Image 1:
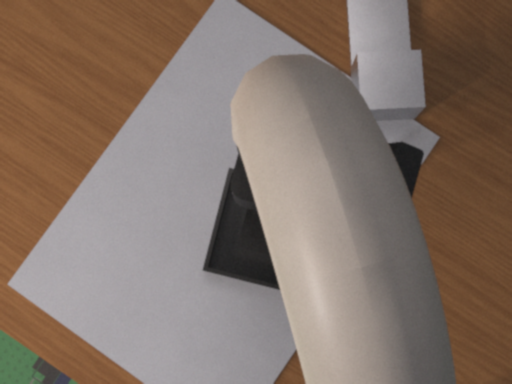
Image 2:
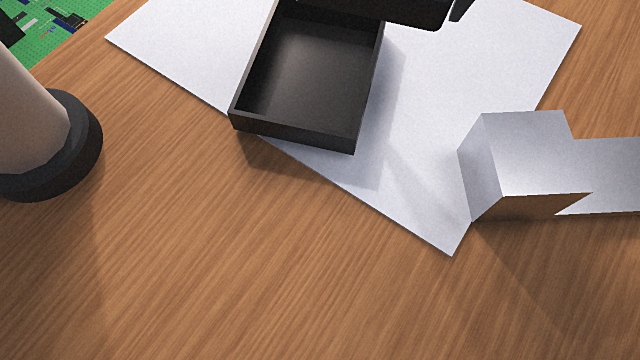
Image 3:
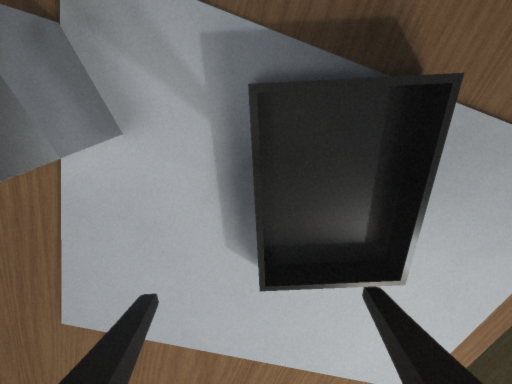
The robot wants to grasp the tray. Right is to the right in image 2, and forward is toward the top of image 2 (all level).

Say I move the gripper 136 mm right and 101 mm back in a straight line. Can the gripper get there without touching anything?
Yes
